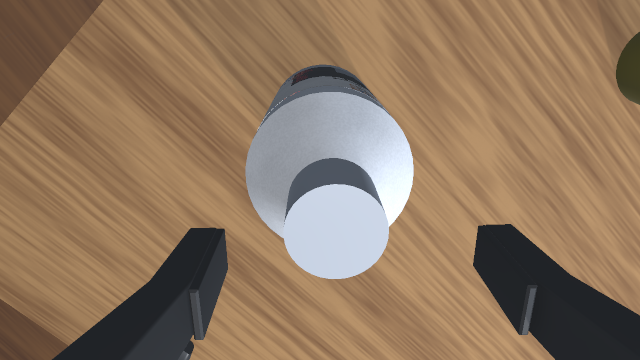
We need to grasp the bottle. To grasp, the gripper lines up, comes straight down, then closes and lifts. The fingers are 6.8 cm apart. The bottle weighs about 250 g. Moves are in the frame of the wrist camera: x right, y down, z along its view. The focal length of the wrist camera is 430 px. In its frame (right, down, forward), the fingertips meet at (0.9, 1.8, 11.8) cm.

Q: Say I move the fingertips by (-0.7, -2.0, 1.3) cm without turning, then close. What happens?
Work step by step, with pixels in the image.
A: Open fingertips: (213, 176) and (437, 174)
Their height above the table: 13.1 cm
Way in: clear.
The fingers overlap it by 2.1 cm from their tips.
Width at the pads: 2.6 cm
Once gripped, the pads press on it about 15° from head-on.
Weight: about 250 g
Center of mass: (326, 145), 1.0 cm horizontally from the middle of where it's gripped
The pads can hold that.
Answer: It's held firmly, and lifts cleanly.
